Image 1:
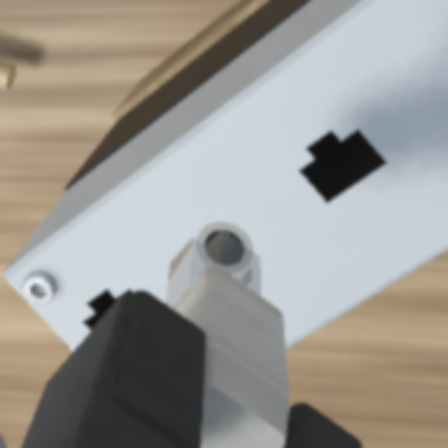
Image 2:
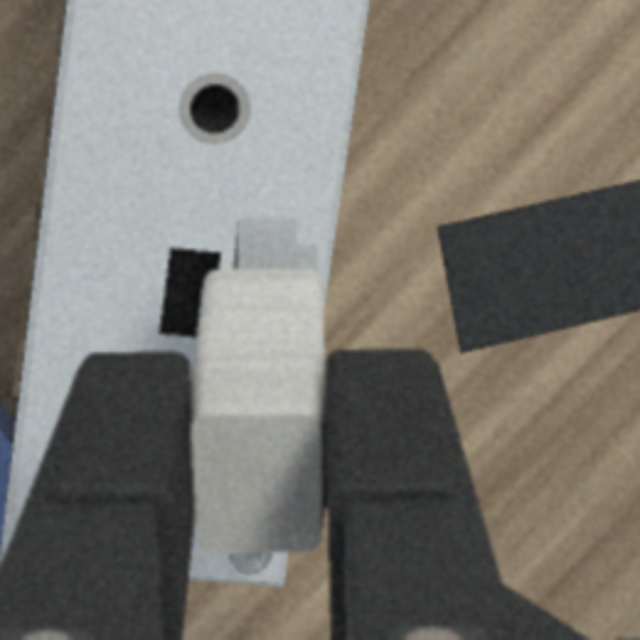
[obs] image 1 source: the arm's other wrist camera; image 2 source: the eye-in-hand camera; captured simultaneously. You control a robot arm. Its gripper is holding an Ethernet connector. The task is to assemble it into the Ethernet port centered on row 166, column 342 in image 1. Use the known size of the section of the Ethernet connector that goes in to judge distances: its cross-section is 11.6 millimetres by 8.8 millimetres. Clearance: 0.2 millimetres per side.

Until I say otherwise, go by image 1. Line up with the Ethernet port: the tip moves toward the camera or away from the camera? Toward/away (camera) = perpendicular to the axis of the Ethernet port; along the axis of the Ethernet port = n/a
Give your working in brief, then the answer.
Image 1: tip at [213, 272], Ethernet port at [342, 166]
Image 2: tip at [268, 263], Ethernet port at [190, 293]
Let g be the gap along the axis, d the offset away from image 1's camera, and s the offset to the right in image 1
s ≈ -10.9 mm
In image 1 it looks 19.0 mm out along the axis: 0.47 g + 0.88 d + 0.06 s = 19.0
In image 2 it looks -1.4 mm out along the axis: 0.31 g - 0.93 d + 0.18 s = -1.4
Solving: g = 26.4 mm, d = 8.2 mm
Answer: Toward
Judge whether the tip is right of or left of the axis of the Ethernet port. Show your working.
Tip at [213, 272], Ethernet port at [342, 166]
Gap along the axis ≈ 26.5 mm
Pushed straight in, it lands at [257, 181]
Its miss has a component of 72.4 px left
Scale that way ≈ 6.62 px/mm
Offset = 72.4 / 6.62 = 10.9 mm
Answer: Left
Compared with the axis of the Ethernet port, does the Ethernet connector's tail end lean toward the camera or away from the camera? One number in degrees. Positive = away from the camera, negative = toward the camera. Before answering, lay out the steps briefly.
Tip at [213, 272]
30 mm back along its center line: [208, 401]
If it were straight, that would be at [146, 412]
The difference has a component of 30.0 px toward the camera
At about 7.0 px/mm, that's 30.0 / 7.0 = 4.3 mm
Its tail end leans asin(4.3 / 30) = 8° that way, so its tip points away from the camera
Answer: -8
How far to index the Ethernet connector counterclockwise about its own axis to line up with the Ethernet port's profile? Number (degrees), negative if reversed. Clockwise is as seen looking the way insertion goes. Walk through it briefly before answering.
Across its tip, its midline runs from [188, 253] to [239, 290]
Matched to the Ethernet port, that would run from [191, 250] to [235, 294]
So it's rolled about 10° counterclockwise
Answer: -10
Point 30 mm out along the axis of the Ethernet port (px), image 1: [305, 271]
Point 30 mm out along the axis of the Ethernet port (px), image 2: [206, 376]
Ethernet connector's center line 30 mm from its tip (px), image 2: [261, 418]
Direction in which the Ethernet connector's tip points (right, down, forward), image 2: [0.01, -0.34, 0.94]
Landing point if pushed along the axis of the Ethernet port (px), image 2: [245, 205]
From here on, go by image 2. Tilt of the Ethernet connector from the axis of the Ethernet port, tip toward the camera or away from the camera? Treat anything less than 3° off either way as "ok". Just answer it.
Toward
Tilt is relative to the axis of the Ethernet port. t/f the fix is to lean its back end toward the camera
true
